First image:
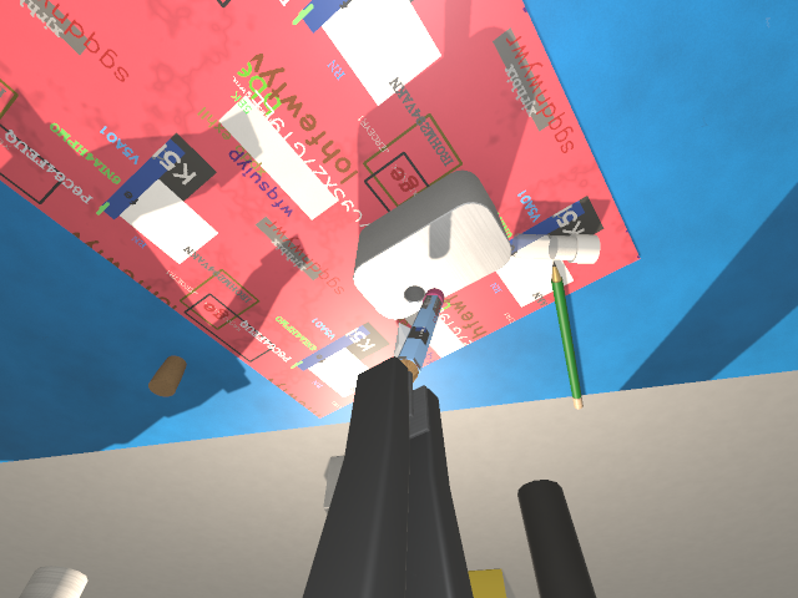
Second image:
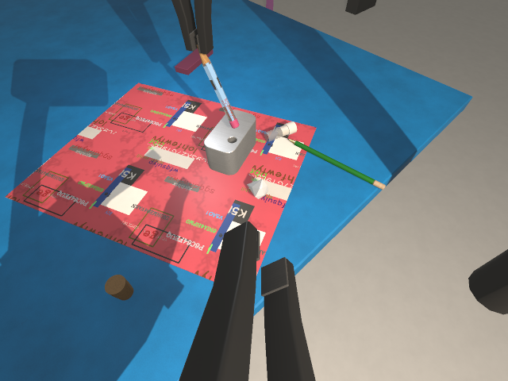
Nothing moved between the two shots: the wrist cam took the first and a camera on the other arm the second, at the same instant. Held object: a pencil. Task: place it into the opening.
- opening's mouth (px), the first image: (414, 294)
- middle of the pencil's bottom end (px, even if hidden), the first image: (435, 296)
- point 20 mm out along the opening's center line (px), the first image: (415, 318)
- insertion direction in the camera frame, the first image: [0.00, -0.60, 0.80]
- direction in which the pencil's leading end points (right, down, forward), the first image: [0.20, -0.32, 0.93]
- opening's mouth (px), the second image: (232, 139)
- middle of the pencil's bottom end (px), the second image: (235, 126)
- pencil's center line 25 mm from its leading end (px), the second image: (227, 108)
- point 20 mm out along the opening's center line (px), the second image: (231, 127)
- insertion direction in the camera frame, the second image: [-0.01, 0.59, 0.80]
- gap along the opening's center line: 11.4 mm
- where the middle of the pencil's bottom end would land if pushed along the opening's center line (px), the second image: (236, 133)
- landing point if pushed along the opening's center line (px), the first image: (433, 283)

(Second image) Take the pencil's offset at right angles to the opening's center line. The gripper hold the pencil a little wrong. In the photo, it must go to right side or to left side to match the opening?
Left side

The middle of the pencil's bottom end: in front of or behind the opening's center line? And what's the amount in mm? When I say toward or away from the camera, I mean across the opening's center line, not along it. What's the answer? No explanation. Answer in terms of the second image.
10.7 mm behind

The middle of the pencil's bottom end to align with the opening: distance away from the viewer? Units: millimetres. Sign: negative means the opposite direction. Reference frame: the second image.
-10.7

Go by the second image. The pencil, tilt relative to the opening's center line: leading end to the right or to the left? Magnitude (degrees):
18 deg right

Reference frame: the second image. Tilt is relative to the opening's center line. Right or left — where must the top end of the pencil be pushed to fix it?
It must be pushed to the right.

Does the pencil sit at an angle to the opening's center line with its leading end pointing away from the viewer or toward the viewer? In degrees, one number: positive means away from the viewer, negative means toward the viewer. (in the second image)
-11

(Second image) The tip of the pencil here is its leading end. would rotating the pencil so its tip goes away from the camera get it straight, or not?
yes

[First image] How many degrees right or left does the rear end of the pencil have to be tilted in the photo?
10° right.

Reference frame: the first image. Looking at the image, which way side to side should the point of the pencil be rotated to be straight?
Left
